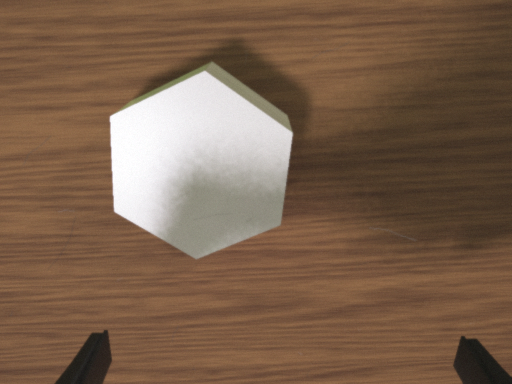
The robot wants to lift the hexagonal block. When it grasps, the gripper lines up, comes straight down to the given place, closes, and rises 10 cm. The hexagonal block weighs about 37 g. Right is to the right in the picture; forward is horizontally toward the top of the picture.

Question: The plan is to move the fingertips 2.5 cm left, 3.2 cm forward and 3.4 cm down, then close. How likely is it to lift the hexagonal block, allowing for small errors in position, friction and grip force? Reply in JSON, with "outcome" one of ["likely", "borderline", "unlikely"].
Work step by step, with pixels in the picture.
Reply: Open fingertips: (49, 187) and (349, 193)
Their height above the table: 0.6 cm
Way in: clear.
The fingers overlap it by 1.4 cm from their tips.
Width at the pads: 4.7 cm
Once gripped, the pads press on it head-on.
Weight: about 37 g
Center of mass: (204, 161), 1.2 cm horizontally from the middle of where it's gripped
The pads can hold that.
Answer: {"outcome": "likely"}

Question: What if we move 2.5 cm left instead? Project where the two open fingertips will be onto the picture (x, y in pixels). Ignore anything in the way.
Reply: (20, 345) and (367, 350)

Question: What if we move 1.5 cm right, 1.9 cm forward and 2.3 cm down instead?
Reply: (173, 240) and (482, 246)

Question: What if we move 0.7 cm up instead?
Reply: (102, 363) and (467, 369)

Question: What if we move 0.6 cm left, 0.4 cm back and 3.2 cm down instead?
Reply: (123, 285) and (397, 290)

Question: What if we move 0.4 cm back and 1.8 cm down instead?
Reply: (130, 314) and (430, 319)
